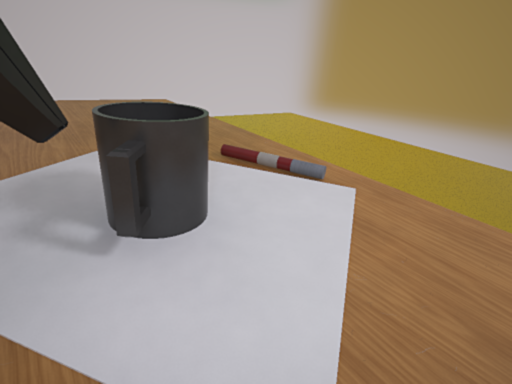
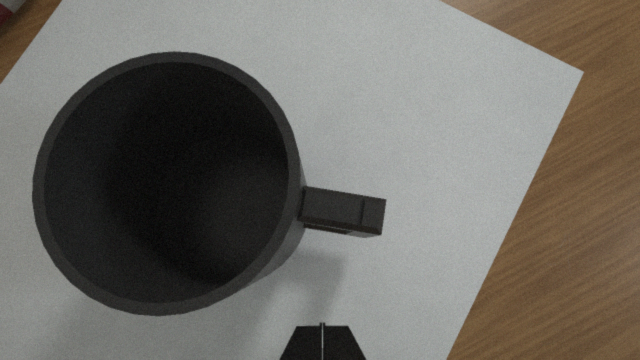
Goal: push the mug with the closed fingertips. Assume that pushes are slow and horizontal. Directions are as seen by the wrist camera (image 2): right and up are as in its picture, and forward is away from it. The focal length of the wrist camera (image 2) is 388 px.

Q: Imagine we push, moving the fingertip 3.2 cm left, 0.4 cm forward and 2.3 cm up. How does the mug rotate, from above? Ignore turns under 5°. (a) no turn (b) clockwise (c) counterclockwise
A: b
